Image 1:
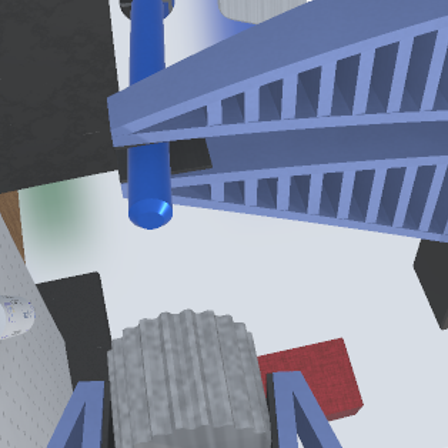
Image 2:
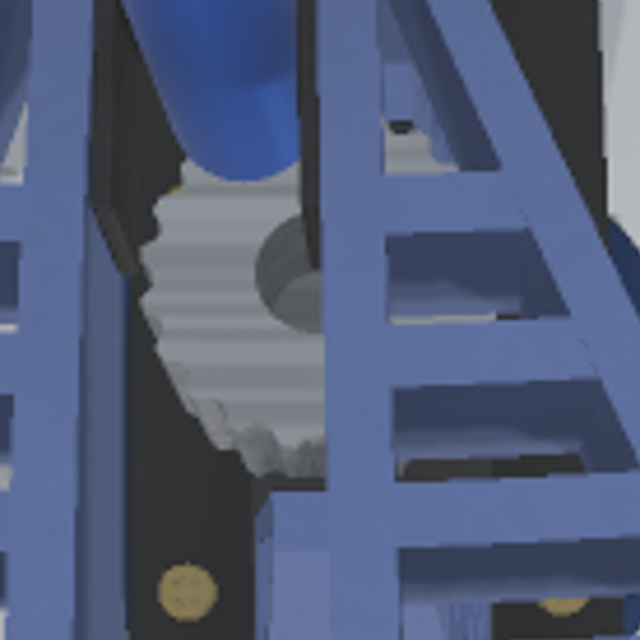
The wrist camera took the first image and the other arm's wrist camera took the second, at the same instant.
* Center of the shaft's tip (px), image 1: (150, 220)
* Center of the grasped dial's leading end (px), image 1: (180, 351)
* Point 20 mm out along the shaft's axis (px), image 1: (156, 335)
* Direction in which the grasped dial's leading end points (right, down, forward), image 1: [-0.20, -0.80, 0.56]
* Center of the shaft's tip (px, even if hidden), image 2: (247, 118)
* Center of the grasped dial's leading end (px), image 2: (319, 272)
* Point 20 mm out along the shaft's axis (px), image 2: (274, 215)
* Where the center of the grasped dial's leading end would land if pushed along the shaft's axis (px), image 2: (298, 179)
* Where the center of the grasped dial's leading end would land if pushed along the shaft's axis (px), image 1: (171, 228)
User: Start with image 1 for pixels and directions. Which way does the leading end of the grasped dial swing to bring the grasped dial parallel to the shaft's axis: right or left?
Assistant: Right
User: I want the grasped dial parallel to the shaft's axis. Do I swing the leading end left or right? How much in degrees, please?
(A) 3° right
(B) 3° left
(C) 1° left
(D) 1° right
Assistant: A
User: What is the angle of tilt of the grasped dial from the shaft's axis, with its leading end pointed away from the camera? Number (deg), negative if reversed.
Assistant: 1
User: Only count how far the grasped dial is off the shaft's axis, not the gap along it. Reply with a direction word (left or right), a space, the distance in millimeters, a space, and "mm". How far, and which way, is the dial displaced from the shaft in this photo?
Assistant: right 3.1 mm
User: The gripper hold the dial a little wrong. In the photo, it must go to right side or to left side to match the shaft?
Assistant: Left side
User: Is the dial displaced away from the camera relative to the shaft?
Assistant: Yes
